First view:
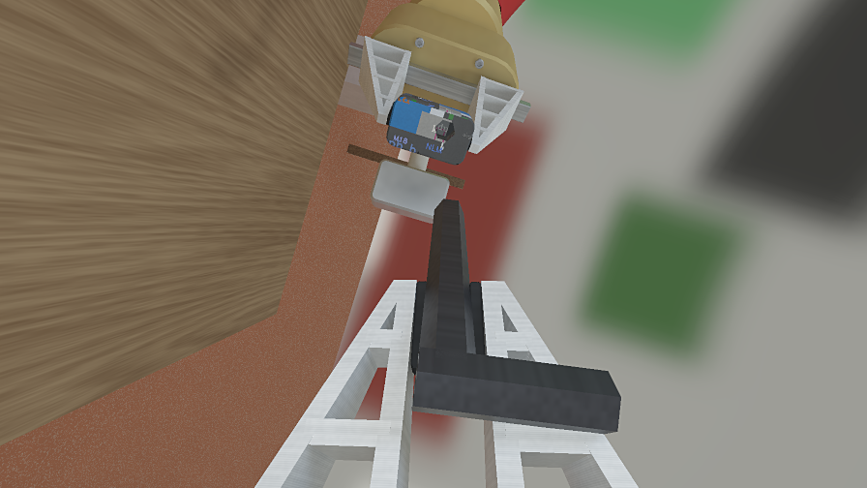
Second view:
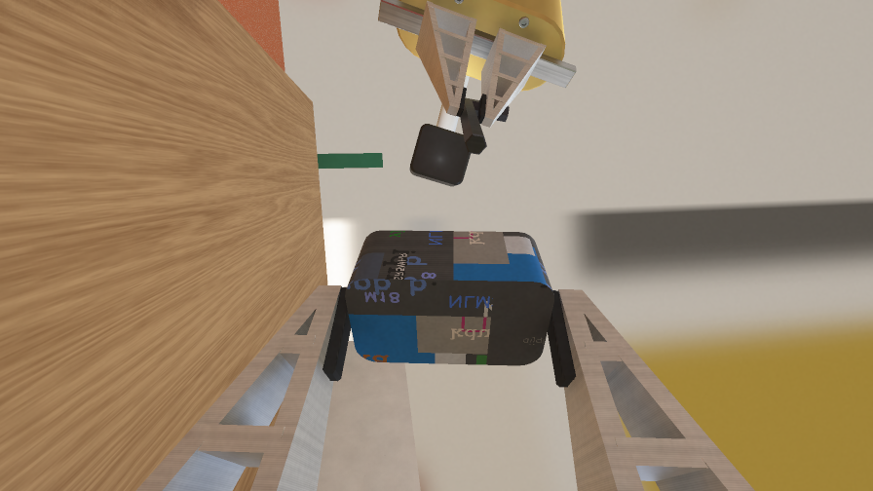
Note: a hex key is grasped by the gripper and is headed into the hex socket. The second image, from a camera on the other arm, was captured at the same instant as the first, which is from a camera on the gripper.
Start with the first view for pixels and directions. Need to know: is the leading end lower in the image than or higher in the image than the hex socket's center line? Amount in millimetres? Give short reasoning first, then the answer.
Leading end at [449, 211], hex socket at [445, 130]
Gap along the axis ≈ 65.0 mm
Pushed straight in, it lands at [445, 153]
Its miss has a component of 23.0 px down in the image
Scale that way ≈ 2.38 px/mm
Offset = 23.0 / 2.38 = 9.7 mm
So: Lower, 9.7 mm
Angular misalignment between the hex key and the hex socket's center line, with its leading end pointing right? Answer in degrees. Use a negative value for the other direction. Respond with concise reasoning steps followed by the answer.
Leading end at [449, 211]
50 mm back along its center line: [447, 336]
If it were straight, that would be at [456, 338]
The difference has a component of 9.2 px left
At about 6.68 px/mm, that's 9.2 / 6.68 = 1.4 mm
Its tail end leans asin(1.4 / 50) = 2° that way, so its leading end points right
So: 2
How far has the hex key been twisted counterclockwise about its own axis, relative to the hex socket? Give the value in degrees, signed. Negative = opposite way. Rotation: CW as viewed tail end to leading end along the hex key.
10
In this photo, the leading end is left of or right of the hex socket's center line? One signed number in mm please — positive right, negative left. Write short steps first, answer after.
Leading end at [449, 211], hex socket at [445, 130]
Gap along the axis ≈ 65.0 mm
Pushed straight in, it lands at [445, 153]
Its miss has a component of 1.0 px right
Scale that way ≈ 2.34 px/mm
Offset = 1.0 / 2.34 = 0.4 mm
So: 0.4
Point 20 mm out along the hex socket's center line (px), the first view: [445, 140]
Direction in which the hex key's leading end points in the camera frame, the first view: [0.04, -0.46, 0.89]
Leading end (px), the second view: [476, 144]
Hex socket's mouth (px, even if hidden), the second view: [475, 280]
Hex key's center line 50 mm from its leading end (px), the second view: [467, 110]
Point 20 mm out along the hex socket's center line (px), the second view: [471, 233]
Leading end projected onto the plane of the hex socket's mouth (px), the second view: [493, 246]
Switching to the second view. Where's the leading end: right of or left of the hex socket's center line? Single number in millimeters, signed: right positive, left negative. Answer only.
4.7
